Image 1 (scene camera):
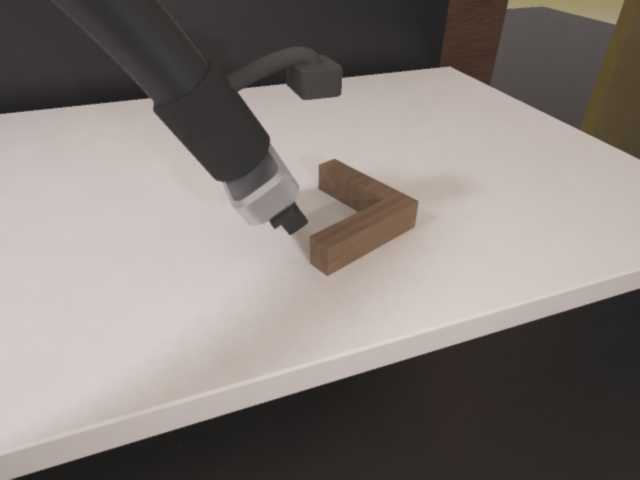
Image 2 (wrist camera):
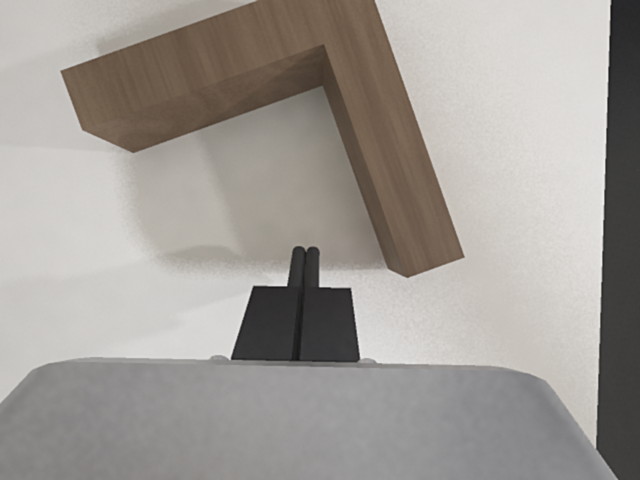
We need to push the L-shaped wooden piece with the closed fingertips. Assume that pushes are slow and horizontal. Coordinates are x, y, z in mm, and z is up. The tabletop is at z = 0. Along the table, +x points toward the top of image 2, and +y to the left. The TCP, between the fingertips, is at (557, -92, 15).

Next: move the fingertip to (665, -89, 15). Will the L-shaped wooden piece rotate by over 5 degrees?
No.
